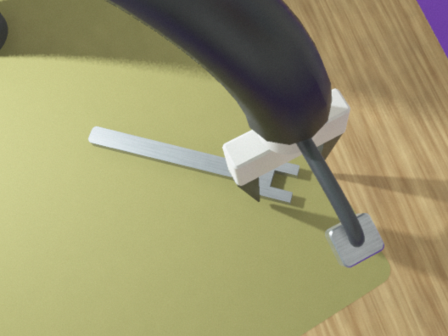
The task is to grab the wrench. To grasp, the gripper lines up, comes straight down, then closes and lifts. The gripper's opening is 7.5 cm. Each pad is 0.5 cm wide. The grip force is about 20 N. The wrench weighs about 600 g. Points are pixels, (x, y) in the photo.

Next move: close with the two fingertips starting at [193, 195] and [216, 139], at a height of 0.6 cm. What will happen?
It's held firmly, and lifts cleanly.
